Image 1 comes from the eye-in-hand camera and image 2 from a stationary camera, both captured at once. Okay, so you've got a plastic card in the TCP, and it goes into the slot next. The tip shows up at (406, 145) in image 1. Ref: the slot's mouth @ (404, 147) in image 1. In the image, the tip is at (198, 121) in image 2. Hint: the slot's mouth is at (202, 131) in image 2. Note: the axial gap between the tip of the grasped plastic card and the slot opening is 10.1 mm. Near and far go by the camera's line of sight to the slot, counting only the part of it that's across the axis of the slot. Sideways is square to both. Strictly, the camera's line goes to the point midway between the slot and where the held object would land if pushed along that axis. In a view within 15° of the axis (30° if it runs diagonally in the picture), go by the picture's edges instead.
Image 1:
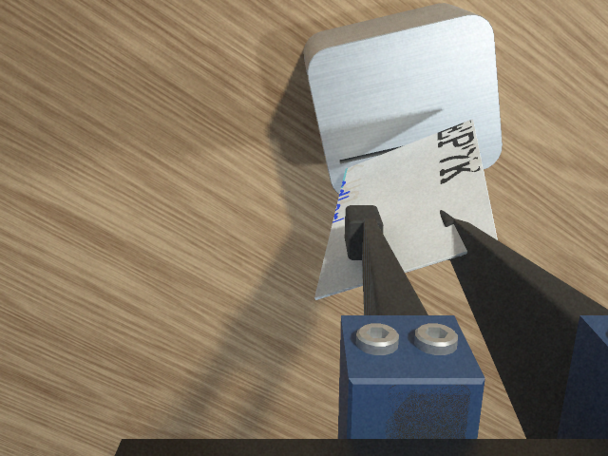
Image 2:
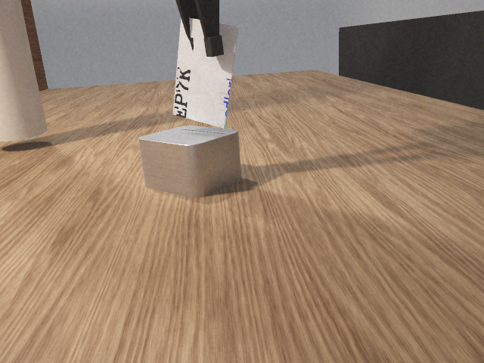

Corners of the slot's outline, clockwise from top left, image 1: (340, 159), (467, 131), (468, 135), (341, 163)
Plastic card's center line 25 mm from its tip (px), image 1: (405, 173)
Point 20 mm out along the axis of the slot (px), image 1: (413, 164)
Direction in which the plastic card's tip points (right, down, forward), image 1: [0.17, -0.53, 0.83]
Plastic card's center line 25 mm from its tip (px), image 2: (201, 94)
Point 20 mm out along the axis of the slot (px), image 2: (200, 109)
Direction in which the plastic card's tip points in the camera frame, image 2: [-0.14, 0.91, 0.39]
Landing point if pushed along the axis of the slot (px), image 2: (199, 132)
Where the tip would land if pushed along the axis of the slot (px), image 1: (402, 138)

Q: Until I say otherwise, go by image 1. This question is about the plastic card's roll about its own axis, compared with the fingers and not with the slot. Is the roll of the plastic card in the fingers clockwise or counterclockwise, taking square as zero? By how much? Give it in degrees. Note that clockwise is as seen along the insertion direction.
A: 28° counterclockwise

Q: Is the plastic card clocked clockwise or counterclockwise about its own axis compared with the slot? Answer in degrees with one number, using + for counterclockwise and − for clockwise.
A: 15

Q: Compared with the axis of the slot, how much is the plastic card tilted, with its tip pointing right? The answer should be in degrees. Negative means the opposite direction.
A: 13

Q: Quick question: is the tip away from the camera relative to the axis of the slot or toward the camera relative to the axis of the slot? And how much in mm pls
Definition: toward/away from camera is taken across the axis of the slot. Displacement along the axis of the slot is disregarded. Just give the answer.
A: 4.1 mm toward

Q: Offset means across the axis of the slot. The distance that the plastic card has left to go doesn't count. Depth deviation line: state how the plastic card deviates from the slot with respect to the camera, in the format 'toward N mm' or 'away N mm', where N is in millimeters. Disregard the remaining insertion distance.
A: toward 4.1 mm
